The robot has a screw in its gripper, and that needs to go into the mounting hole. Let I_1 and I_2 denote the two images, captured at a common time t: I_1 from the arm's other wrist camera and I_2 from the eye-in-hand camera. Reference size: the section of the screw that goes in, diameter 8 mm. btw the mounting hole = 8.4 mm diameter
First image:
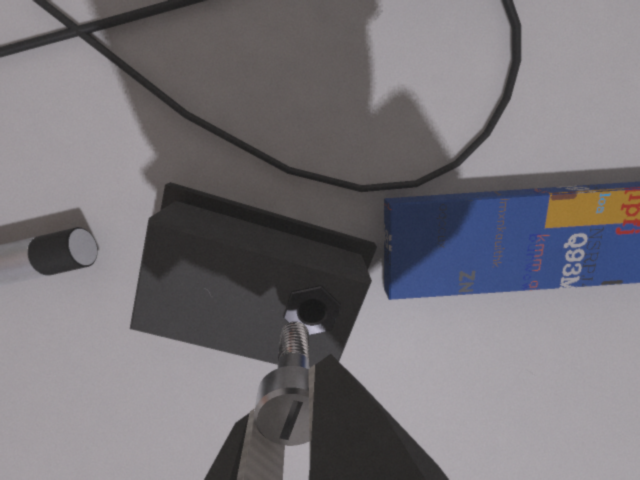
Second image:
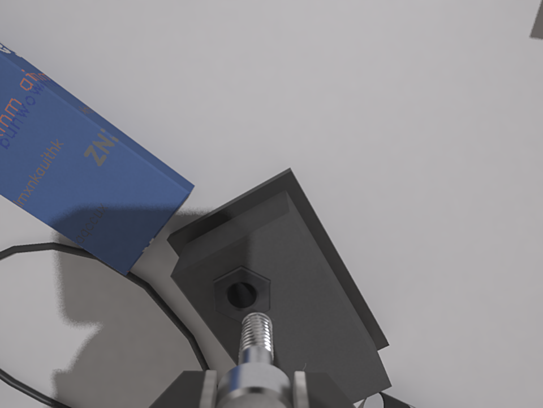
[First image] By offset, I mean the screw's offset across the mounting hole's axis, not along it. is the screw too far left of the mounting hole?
yes
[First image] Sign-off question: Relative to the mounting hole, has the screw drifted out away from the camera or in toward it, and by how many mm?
Out away from the camera, 1.1 mm
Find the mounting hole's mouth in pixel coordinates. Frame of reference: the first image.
(312, 312)
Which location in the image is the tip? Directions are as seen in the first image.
(294, 332)
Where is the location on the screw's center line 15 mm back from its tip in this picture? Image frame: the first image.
(293, 370)
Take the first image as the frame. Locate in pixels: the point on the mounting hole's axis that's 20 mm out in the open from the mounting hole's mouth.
(313, 355)
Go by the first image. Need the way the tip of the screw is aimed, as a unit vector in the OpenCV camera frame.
[-0.03, -0.32, 0.95]
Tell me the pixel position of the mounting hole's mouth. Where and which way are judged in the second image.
(241, 296)
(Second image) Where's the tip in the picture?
(256, 324)
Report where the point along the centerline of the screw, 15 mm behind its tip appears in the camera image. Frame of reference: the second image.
(255, 366)
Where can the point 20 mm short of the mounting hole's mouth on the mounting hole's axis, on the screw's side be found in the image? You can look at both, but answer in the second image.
(236, 345)
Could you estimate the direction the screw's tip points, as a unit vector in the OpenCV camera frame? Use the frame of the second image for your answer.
[-0.03, -0.31, 0.95]
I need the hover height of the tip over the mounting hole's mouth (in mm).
8.9 mm
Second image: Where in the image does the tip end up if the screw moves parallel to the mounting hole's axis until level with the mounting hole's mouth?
(257, 304)
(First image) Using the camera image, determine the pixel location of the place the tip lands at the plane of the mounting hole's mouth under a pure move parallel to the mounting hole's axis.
(295, 315)
